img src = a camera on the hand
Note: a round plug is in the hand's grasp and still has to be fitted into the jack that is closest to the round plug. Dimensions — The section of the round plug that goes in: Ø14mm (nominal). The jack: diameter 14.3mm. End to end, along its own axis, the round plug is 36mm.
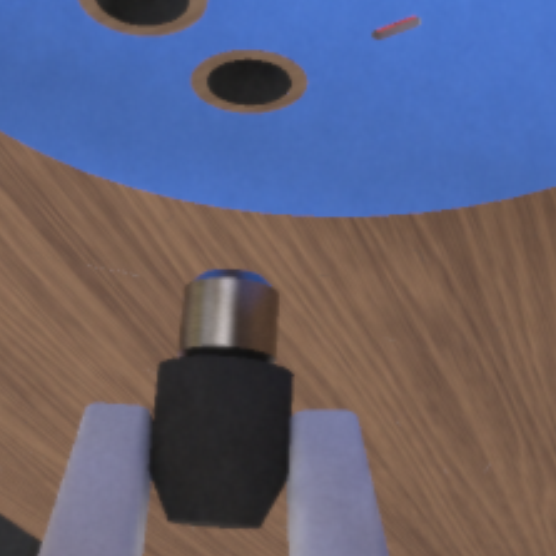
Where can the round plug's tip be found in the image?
(232, 280)

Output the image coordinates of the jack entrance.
(249, 83)

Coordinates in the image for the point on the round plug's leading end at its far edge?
(232, 290)

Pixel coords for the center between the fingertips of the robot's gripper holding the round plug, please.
(220, 442)

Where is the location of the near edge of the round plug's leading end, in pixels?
(232, 269)

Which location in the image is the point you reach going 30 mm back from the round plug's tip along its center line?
(217, 483)

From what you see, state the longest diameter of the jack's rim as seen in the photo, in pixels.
85 px

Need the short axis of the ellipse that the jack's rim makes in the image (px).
46 px

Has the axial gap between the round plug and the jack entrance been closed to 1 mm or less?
no

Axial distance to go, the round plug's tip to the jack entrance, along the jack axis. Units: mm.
36 mm

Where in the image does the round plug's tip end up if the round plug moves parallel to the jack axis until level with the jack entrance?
(238, 73)

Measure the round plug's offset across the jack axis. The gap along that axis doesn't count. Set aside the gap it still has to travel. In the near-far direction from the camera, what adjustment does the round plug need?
Move it farther from the camera.

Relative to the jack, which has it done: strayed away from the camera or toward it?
toward

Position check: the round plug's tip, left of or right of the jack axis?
left

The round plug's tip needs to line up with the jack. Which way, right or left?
right

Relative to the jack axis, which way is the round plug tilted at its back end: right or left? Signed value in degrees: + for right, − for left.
-2
